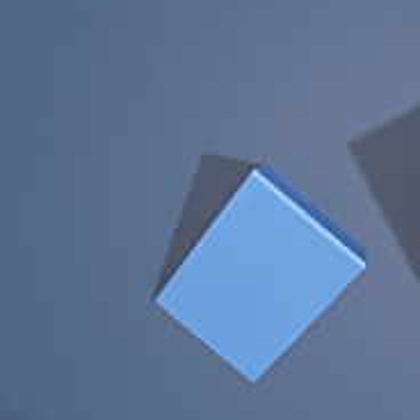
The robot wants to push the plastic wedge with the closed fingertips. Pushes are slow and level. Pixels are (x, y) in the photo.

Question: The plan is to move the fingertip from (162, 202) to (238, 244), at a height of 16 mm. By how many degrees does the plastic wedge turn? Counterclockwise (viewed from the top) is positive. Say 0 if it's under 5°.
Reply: 0

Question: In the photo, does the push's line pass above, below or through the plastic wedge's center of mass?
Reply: Through it

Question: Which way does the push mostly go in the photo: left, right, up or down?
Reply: right
